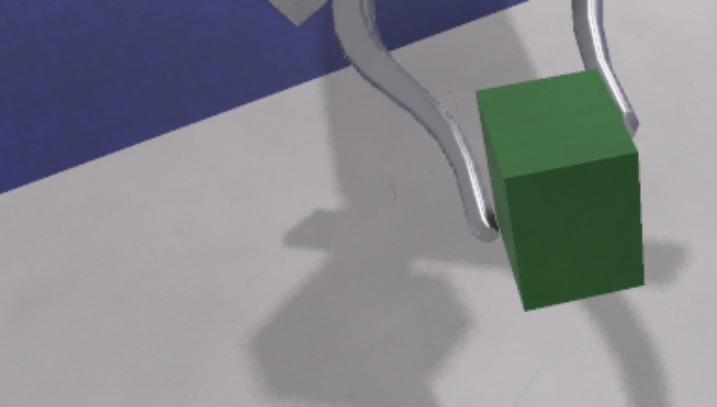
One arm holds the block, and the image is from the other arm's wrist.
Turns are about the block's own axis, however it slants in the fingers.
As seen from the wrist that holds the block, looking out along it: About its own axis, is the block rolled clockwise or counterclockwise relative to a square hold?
counterclockwise
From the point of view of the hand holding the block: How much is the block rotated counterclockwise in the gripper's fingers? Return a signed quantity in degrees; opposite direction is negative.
+32
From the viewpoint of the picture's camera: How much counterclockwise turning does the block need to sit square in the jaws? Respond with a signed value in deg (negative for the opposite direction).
+32
